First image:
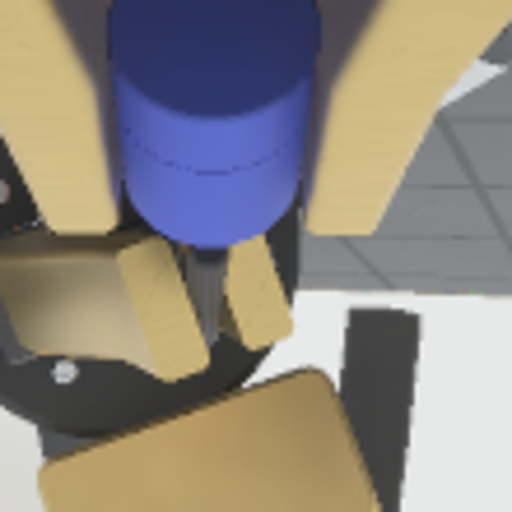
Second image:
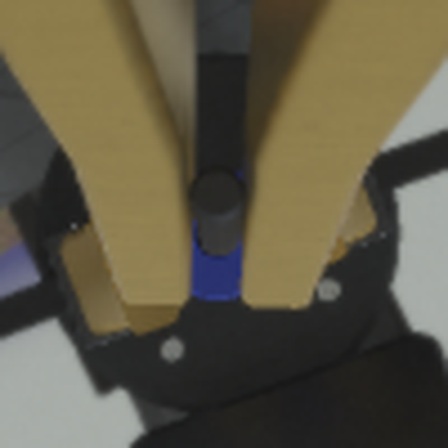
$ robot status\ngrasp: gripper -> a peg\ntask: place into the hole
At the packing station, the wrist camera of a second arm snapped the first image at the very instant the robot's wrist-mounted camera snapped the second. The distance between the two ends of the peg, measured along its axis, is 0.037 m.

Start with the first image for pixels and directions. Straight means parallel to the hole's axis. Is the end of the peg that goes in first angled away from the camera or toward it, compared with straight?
toward
